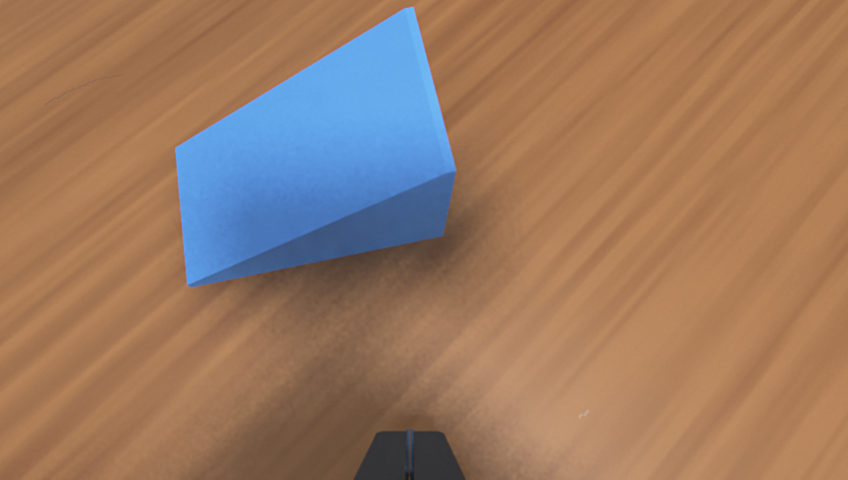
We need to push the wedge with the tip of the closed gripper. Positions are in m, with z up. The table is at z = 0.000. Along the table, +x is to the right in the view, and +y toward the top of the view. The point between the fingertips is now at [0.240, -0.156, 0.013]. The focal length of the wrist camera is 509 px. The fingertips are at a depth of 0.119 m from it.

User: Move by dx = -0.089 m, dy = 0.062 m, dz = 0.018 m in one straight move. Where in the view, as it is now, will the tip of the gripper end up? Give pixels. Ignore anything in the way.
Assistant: [29, 160]

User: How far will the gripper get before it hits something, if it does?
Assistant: All the way

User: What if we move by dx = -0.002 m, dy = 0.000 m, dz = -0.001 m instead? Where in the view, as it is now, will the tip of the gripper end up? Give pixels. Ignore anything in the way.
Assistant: [400, 438]

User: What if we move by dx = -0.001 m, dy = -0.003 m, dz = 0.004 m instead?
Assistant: [406, 452]

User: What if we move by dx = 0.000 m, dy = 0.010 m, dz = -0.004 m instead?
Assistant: [410, 392]
